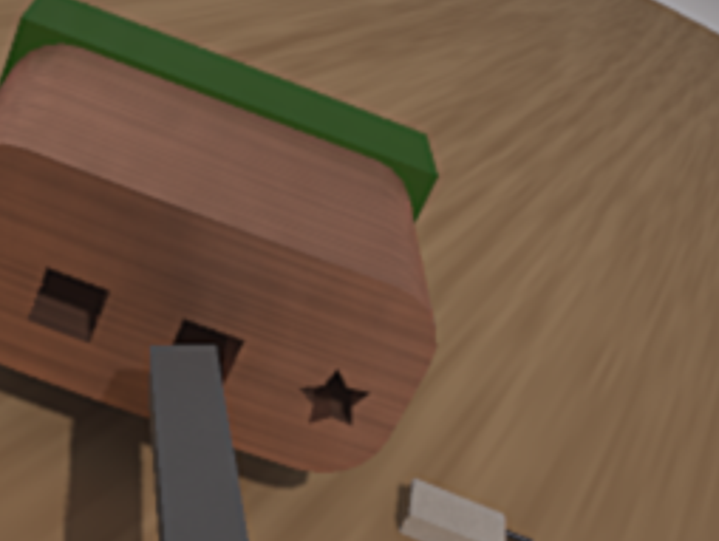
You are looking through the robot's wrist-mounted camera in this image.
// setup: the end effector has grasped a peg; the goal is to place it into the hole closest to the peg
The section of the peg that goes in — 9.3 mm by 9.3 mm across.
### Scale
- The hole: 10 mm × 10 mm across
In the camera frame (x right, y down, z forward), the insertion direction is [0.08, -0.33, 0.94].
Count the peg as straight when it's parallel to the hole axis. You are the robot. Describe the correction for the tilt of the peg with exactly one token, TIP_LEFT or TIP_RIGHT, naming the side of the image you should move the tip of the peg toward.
TIP_RIGHT
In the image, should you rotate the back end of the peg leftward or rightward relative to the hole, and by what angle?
Leftward, 8°
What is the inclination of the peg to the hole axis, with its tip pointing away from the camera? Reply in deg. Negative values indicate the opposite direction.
2
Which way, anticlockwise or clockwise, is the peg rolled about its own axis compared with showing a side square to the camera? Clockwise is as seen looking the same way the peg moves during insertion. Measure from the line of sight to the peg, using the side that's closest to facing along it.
clockwise
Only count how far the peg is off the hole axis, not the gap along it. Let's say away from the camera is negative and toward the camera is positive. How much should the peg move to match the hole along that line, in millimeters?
-2.7 mm
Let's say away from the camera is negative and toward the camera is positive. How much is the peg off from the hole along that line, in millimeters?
+2.7 mm
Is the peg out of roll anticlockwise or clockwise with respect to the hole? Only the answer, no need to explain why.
anticlockwise
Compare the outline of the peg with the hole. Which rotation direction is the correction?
Clockwise
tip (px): (181, 371)
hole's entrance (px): (202, 354)
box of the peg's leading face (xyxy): [148, 344, 215, 398]
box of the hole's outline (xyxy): [160, 318, 245, 390]
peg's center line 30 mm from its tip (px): (196, 499)
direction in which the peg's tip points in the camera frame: [-0.06, -0.31, 0.95]
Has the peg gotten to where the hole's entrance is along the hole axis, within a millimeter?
no
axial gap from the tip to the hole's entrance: 9.6 mm
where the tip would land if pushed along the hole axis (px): (187, 337)
